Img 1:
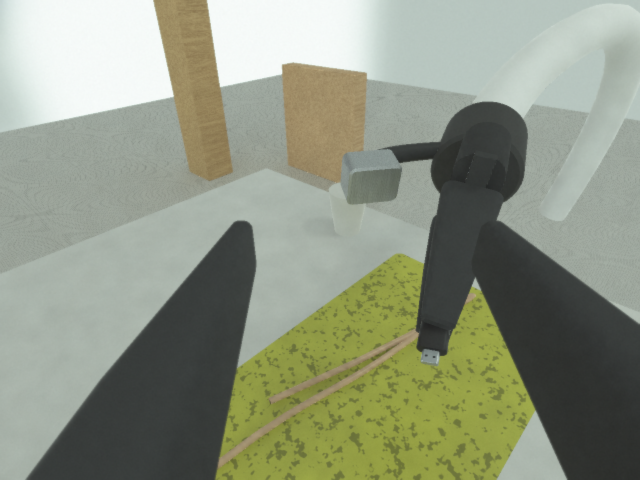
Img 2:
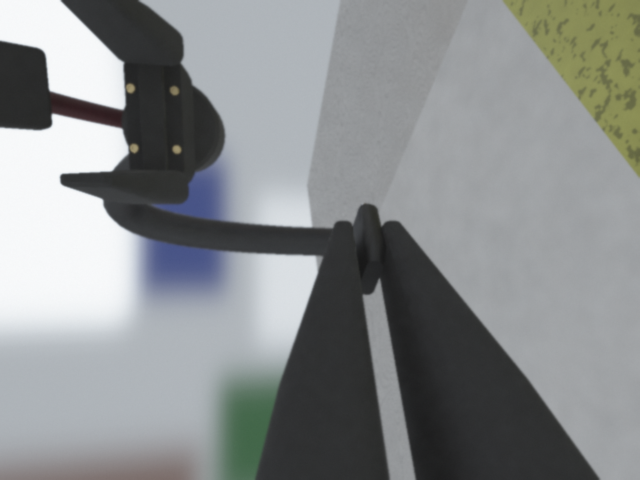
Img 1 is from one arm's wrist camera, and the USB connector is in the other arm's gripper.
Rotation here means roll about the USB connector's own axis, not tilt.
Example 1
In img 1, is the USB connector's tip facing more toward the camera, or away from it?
Toward
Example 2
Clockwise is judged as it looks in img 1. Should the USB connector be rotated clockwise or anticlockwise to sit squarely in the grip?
Clockwise
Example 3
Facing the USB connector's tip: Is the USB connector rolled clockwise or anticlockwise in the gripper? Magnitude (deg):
14° anticlockwise
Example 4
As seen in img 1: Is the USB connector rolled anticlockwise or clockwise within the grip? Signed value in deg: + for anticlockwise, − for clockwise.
14
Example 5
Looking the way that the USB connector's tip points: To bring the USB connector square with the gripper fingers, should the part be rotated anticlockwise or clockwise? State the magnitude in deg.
14° anticlockwise
